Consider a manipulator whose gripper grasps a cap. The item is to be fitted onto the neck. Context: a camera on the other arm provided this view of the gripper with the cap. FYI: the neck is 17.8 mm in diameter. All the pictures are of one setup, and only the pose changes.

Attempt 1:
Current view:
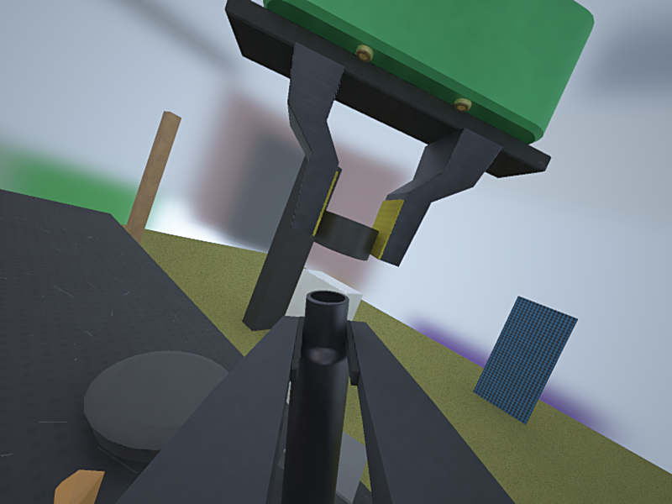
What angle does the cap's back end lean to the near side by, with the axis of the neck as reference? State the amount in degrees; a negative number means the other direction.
-2
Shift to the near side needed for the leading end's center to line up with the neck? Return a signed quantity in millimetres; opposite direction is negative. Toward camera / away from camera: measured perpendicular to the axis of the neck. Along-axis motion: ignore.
-3
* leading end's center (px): (338, 249)
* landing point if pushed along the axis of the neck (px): (333, 299)
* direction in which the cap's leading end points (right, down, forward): [-0.36, 0.93, 0.12]

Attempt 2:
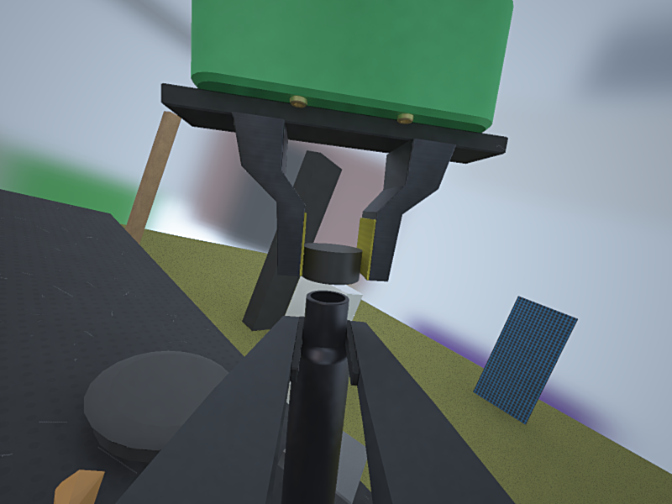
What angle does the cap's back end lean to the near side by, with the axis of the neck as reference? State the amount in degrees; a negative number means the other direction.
0
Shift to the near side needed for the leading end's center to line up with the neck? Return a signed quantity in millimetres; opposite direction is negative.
0
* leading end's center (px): (329, 276)
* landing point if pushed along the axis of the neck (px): (327, 296)
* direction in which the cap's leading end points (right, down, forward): [-0.10, 0.98, 0.16]

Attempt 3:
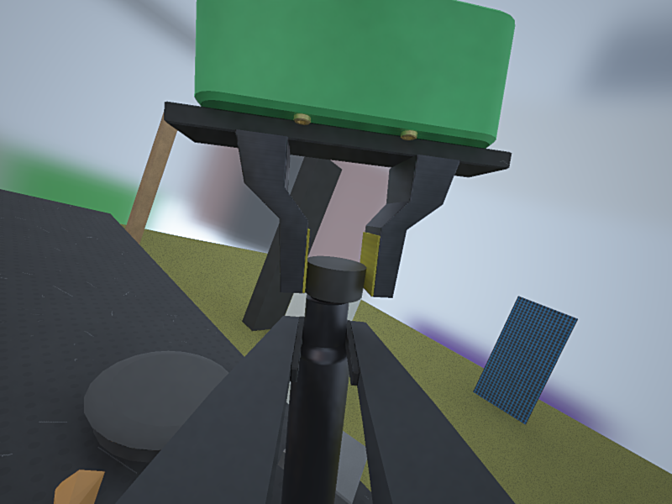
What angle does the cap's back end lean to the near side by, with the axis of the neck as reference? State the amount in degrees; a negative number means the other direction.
1
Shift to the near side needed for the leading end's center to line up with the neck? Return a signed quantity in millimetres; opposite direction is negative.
-3
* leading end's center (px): (332, 292)
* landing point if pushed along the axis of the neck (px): (331, 299)
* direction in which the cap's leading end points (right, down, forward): [-0.14, 0.98, 0.17]

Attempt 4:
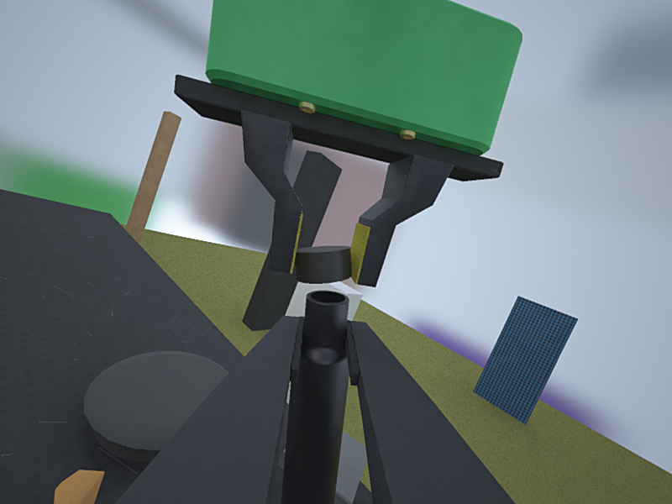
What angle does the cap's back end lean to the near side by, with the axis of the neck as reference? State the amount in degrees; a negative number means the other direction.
-2
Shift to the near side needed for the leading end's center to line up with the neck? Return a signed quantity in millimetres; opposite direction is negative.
4
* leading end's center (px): (323, 277)
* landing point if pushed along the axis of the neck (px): (322, 293)
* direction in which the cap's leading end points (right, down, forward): [0.06, 0.99, 0.13]

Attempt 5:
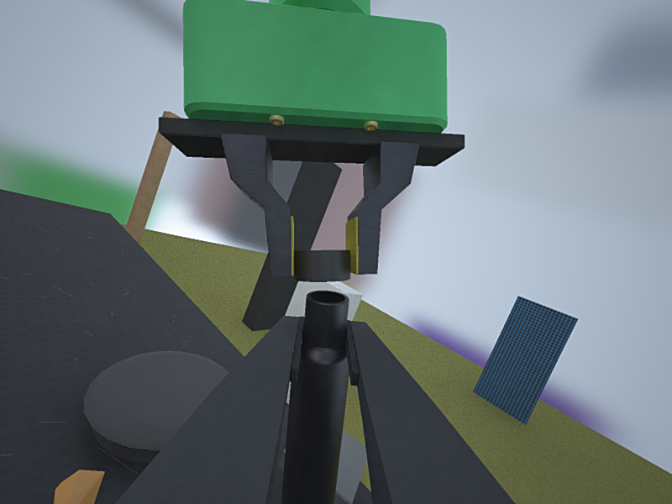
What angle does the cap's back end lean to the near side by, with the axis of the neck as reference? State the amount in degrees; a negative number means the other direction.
-9
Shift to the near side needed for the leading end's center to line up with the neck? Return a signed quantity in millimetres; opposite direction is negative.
4
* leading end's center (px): (322, 279)
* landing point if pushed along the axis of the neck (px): (321, 293)
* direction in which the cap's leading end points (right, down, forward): [0.01, 1.00, 0.00]

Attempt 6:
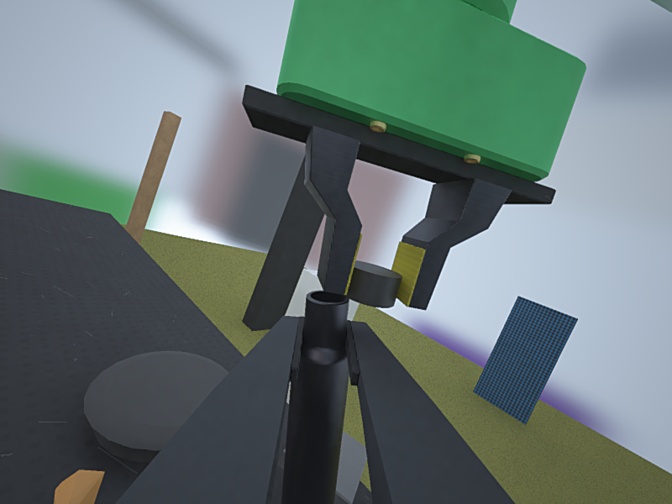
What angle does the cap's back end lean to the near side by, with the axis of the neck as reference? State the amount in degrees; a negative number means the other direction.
-2
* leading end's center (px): (365, 296)
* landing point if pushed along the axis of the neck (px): (364, 300)
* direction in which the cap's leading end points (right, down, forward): [-0.24, 0.96, 0.14]

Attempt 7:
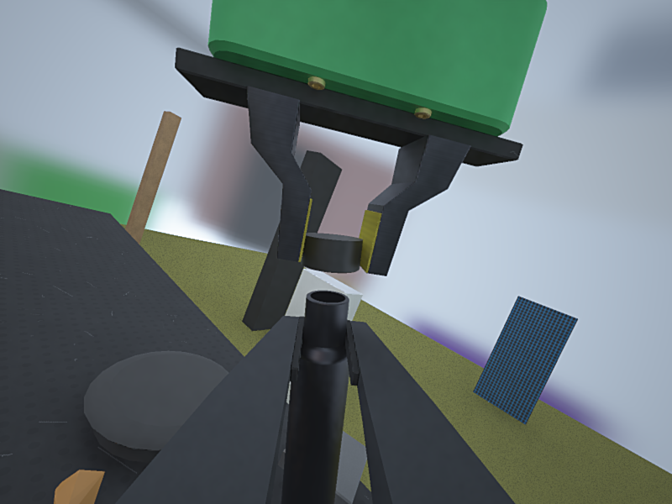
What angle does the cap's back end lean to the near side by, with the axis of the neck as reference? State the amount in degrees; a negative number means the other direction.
0
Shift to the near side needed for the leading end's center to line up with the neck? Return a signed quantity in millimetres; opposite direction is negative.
1
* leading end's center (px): (330, 266)
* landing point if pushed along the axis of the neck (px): (327, 296)
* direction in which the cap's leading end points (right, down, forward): [-0.10, 0.98, 0.16]

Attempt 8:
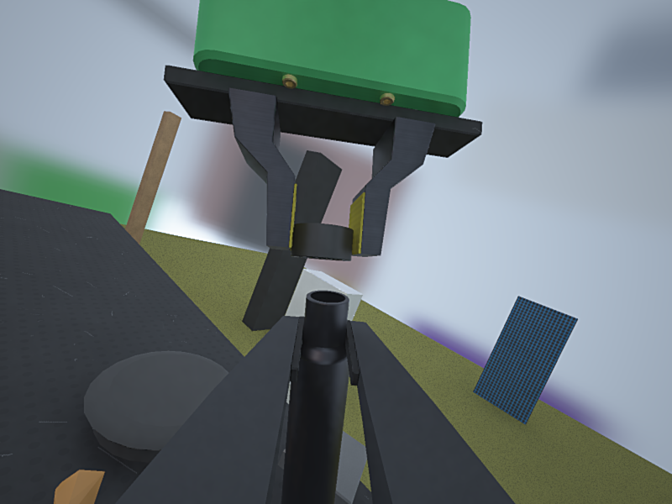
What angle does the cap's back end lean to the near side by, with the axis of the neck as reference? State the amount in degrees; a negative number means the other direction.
-12
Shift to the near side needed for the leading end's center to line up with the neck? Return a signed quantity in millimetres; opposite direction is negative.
-2
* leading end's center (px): (321, 258)
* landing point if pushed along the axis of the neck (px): (317, 297)
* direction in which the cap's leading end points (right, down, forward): [-0.08, 1.00, -0.05]
